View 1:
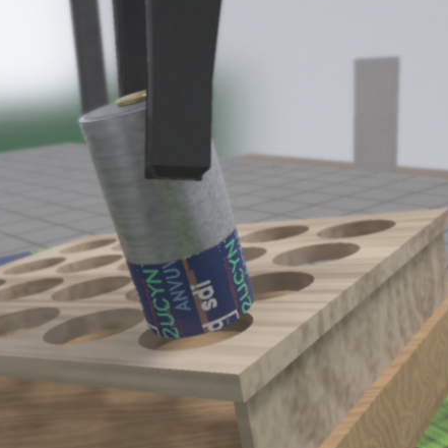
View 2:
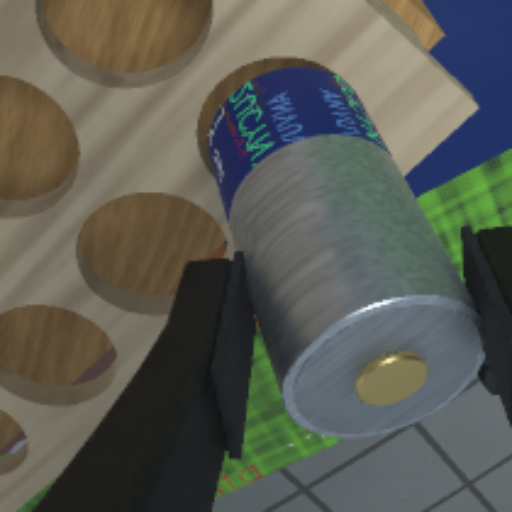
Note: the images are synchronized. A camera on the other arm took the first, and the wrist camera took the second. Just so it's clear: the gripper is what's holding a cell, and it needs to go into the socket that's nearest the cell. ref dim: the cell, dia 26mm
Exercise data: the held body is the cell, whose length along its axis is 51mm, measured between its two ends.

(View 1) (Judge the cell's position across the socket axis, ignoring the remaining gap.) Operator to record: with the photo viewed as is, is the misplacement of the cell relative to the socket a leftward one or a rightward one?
Rightward
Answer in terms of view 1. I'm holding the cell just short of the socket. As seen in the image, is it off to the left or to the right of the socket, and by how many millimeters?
To the right, 2.1 mm
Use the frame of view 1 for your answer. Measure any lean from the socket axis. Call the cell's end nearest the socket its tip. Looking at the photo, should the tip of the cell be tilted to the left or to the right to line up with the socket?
To the left.
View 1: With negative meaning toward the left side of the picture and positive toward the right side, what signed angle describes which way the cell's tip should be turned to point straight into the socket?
-5°
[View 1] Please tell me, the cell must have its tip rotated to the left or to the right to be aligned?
To the left.
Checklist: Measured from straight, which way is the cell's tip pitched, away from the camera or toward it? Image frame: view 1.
The tip is pitched 9° away from the camera.
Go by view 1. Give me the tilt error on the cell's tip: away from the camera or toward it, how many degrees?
Away from the camera, 9°
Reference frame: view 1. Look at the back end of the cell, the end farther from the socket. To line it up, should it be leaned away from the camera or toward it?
Away
